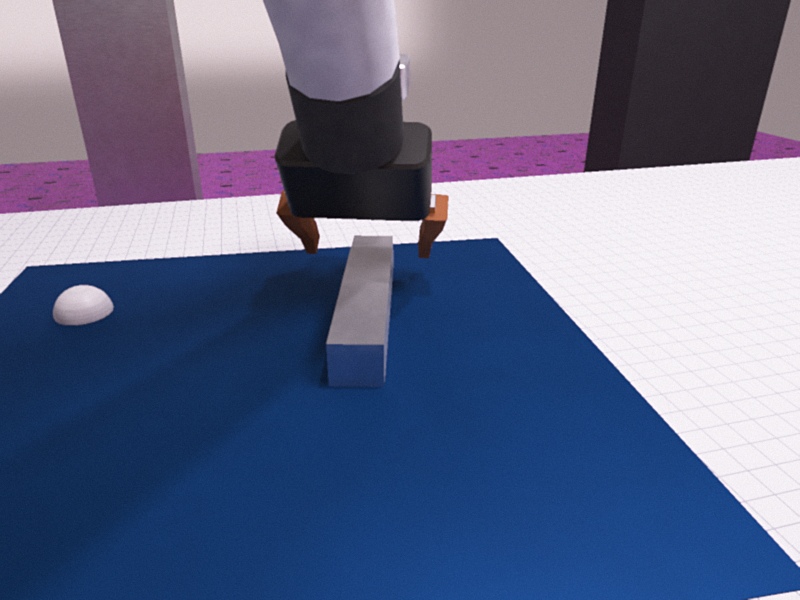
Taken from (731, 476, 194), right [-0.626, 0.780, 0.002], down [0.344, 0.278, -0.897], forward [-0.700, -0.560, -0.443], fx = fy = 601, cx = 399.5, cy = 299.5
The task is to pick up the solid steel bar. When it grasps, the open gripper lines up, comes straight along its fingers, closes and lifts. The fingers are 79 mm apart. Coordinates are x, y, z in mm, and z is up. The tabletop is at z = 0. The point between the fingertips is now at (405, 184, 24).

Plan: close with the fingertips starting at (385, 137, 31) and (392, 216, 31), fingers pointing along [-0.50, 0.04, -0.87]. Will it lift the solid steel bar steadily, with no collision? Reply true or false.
false
